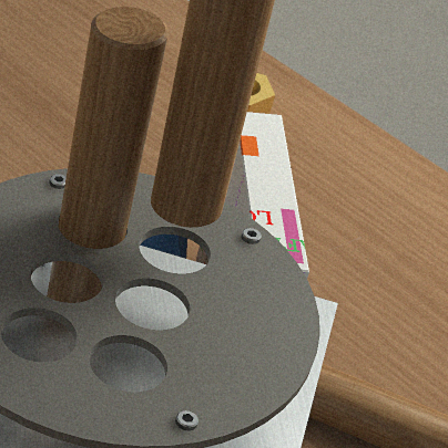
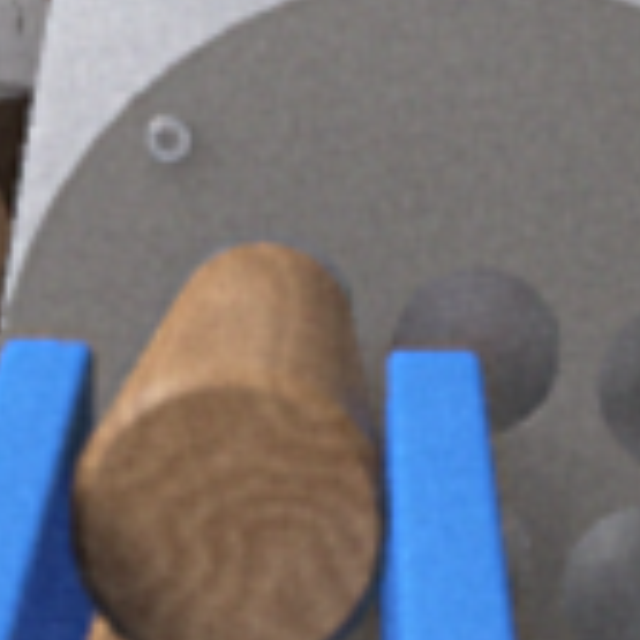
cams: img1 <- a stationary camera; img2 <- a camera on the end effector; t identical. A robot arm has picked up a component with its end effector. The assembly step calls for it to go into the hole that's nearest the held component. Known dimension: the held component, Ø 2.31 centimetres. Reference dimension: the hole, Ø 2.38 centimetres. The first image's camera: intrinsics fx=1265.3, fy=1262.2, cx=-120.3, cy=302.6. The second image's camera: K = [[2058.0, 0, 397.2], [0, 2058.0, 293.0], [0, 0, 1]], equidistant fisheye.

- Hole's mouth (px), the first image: [174, 249]
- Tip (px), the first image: [185, 206]
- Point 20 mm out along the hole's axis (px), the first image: [186, 203]
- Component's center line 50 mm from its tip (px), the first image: [214, 78]
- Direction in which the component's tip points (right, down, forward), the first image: [0.00, 0.71, 0.71]
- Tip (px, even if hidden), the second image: [263, 333]
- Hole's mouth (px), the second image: [268, 321]
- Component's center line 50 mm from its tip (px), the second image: [253, 391]
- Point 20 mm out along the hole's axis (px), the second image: [263, 335]
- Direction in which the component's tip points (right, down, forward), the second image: [-0.04, -0.10, 0.99]
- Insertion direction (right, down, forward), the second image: [-0.03, -0.07, 1.00]
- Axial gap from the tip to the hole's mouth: 18.8 mm
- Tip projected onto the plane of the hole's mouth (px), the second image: [268, 320]
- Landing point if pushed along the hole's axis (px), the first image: [175, 249]
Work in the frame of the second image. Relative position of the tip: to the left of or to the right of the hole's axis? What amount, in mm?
Left, 0.1 mm
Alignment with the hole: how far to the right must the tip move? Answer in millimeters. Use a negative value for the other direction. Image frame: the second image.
0.1
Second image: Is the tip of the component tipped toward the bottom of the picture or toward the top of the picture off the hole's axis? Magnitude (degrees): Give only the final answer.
Up, 1°
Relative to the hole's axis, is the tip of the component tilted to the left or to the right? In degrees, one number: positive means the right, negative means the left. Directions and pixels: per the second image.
-1
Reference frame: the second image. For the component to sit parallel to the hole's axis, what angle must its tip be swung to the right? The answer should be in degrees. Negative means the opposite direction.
1
